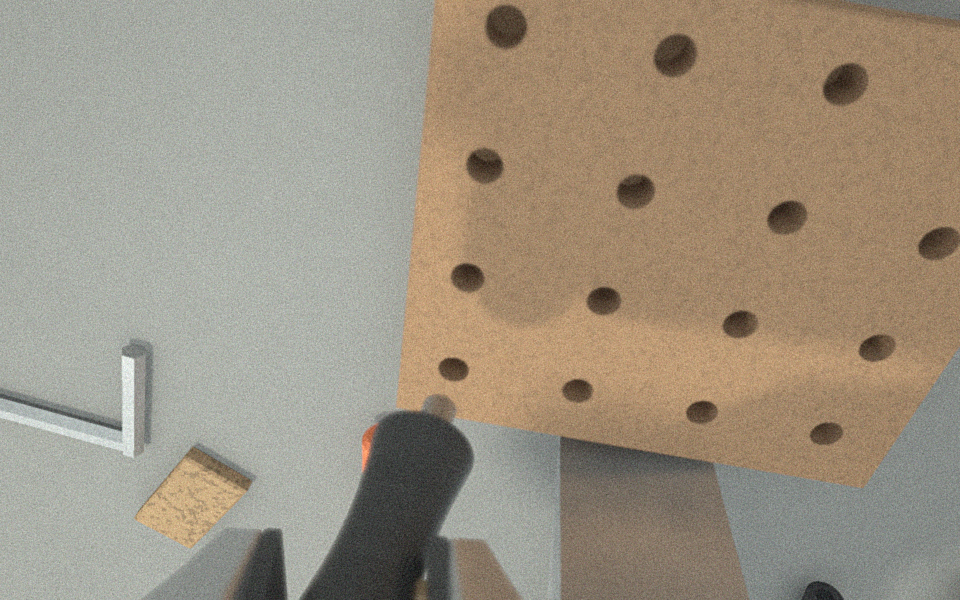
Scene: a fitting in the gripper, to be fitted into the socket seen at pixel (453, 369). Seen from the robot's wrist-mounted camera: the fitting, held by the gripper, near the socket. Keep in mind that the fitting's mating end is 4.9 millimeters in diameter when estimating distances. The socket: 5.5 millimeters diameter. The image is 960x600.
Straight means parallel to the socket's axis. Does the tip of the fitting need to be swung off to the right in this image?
No.
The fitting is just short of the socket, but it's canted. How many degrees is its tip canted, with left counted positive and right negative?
-7°
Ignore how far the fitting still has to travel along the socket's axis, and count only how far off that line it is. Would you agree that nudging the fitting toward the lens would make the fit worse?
Yes
